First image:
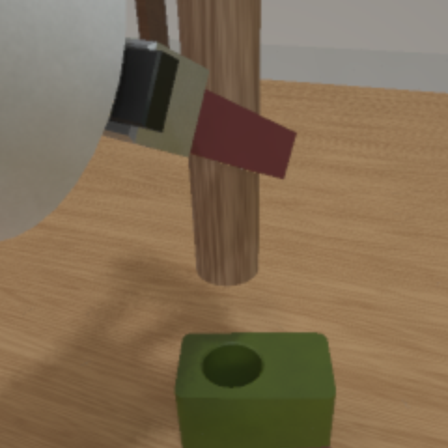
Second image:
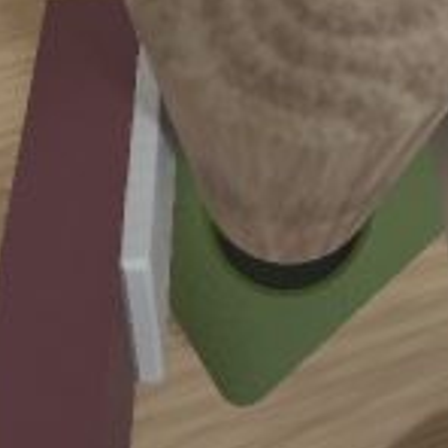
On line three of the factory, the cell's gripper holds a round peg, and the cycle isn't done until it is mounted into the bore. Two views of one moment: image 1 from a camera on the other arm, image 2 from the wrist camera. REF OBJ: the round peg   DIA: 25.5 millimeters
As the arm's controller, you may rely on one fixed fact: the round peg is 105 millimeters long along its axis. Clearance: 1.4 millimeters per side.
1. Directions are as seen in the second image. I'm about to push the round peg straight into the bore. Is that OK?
Yes. It's lined up and straight, so slide it straight in.
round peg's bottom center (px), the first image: (227, 267)
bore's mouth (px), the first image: (232, 363)
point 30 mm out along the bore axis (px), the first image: (230, 314)
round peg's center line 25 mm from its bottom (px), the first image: (225, 213)
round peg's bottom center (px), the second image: (291, 155)
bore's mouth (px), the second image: (288, 196)
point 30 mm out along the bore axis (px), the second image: (290, 174)
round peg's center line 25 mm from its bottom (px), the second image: (295, 126)
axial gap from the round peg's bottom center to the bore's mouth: 55.1 mm
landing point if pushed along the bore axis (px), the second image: (288, 199)
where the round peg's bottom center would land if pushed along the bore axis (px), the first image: (231, 364)
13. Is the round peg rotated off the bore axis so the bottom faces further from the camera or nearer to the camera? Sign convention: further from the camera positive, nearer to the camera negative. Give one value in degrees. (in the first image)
0
